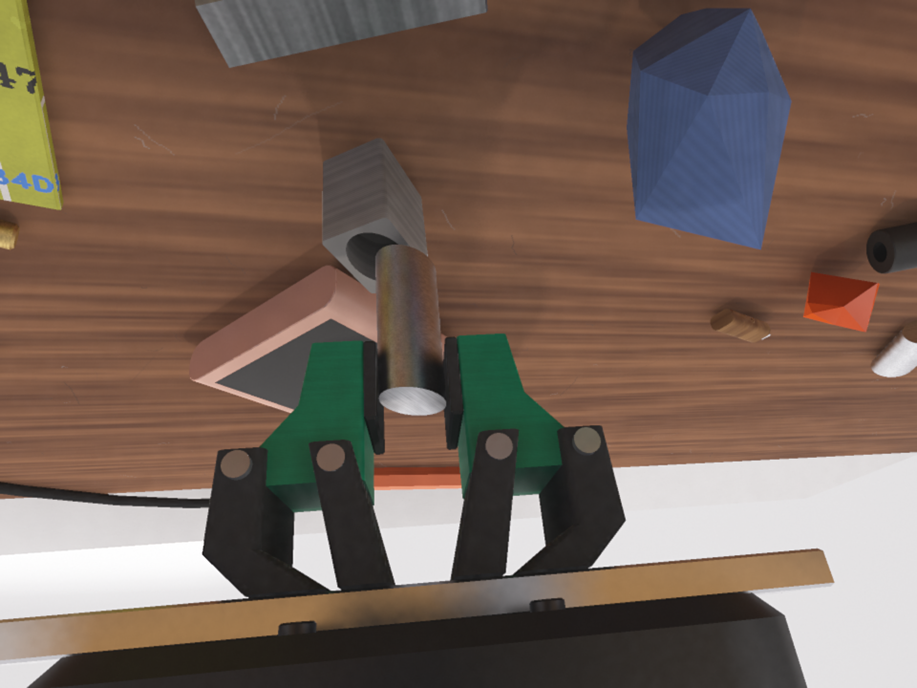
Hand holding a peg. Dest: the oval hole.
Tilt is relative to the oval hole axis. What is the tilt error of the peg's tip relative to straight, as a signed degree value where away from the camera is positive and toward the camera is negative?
-4.9°

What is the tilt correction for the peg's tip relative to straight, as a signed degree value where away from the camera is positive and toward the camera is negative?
+4.9°

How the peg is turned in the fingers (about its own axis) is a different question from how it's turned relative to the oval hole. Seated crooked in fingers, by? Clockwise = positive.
-24.8°

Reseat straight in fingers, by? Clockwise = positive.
+24.8°

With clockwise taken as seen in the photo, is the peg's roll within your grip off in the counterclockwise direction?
Yes

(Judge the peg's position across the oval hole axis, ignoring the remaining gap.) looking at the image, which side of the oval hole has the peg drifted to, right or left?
right
